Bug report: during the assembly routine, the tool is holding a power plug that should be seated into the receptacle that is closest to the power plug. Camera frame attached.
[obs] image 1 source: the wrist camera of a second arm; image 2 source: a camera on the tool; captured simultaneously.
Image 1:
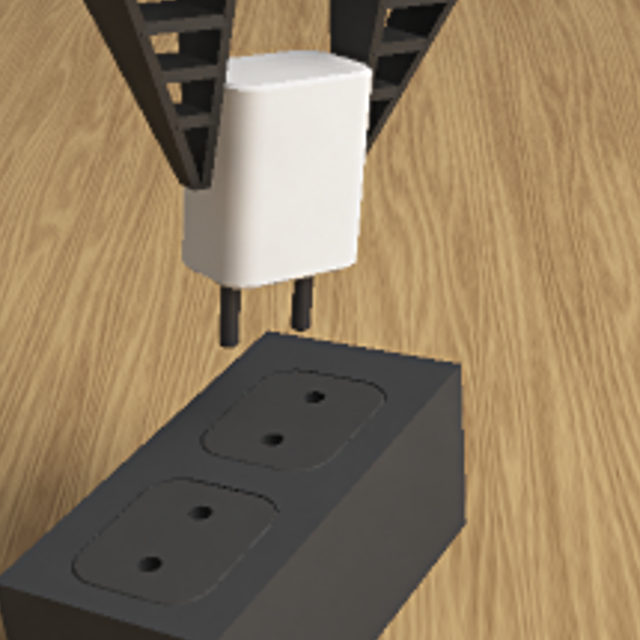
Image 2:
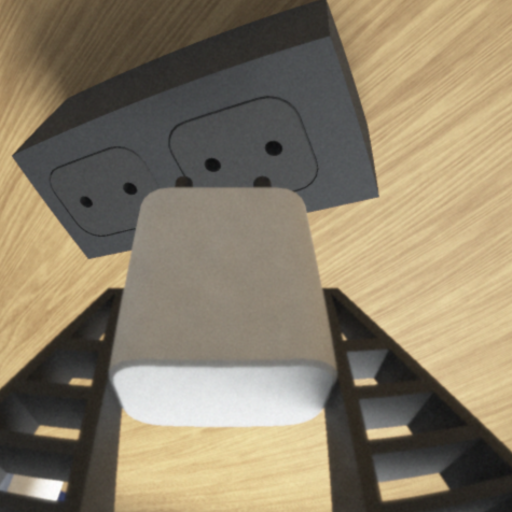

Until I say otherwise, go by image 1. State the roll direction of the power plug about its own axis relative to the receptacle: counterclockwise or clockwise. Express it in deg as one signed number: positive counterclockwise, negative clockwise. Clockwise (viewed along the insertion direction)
-24
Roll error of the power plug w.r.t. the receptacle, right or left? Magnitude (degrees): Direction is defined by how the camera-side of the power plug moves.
24° left
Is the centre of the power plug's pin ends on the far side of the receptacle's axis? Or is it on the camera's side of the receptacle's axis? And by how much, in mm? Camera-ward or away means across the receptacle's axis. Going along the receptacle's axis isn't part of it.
3 mm to the far side
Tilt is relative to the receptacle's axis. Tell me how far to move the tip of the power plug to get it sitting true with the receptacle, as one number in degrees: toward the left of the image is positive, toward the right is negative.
-9°
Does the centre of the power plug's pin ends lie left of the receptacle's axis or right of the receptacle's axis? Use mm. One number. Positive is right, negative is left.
-4
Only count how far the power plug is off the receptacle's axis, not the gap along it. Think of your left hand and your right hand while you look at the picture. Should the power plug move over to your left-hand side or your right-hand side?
It should move over to the right-hand side.
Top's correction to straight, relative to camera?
5° toward the camera.
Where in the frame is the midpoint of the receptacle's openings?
(293, 418)
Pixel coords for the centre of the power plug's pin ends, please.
(264, 337)
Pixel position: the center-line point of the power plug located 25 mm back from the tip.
(271, 224)
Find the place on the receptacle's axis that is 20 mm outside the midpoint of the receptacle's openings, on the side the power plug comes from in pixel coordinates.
(285, 337)
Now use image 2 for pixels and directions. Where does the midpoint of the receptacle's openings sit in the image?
(242, 156)
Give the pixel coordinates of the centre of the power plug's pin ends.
(223, 181)
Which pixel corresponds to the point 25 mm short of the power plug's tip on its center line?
(223, 255)
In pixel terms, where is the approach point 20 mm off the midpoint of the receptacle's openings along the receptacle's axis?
(230, 199)
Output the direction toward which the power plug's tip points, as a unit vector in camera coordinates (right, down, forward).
[0.00, -0.66, 0.76]
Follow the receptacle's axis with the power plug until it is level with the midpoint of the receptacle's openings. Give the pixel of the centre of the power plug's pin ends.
(235, 141)
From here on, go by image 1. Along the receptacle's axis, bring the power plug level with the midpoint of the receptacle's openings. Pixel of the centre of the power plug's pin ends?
(273, 413)
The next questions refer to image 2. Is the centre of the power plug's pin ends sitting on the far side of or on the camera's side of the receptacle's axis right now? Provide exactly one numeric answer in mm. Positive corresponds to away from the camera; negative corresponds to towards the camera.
-4
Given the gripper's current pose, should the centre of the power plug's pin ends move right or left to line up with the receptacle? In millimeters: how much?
3 mm right
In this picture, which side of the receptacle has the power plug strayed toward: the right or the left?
It has strayed toward the left.
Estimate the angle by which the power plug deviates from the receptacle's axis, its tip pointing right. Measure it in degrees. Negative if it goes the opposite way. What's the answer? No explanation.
-10
